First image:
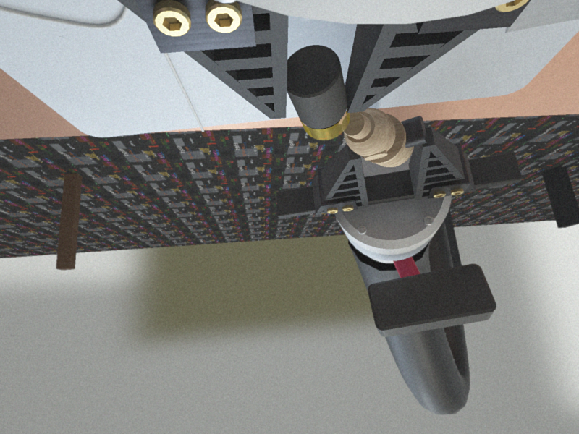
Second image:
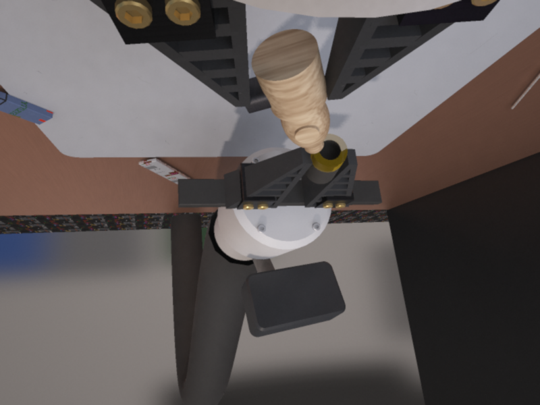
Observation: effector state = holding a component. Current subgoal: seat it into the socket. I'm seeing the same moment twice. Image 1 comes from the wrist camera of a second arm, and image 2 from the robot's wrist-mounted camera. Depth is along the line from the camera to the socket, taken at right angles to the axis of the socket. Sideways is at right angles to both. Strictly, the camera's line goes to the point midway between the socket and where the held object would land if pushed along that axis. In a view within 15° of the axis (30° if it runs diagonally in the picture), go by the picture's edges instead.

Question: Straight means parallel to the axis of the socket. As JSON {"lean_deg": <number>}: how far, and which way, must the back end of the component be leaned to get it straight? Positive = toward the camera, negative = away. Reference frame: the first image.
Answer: {"lean_deg": 11}
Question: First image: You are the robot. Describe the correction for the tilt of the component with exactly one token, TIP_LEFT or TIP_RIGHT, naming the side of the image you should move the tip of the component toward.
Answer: TIP_RIGHT
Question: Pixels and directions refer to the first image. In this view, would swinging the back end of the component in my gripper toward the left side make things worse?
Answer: No
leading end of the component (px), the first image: (353, 123)
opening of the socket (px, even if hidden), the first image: (325, 118)
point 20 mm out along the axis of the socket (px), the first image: (334, 145)
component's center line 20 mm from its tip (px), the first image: (372, 134)
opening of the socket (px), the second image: (330, 149)
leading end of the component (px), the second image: (314, 145)
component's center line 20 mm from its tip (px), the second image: (303, 113)
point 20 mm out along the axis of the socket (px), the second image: (341, 127)
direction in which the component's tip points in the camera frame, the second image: [0.30, 0.41, 0.86]
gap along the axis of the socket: 6.5 mm
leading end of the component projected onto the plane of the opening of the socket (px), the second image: (311, 152)
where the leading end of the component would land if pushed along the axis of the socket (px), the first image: (351, 113)
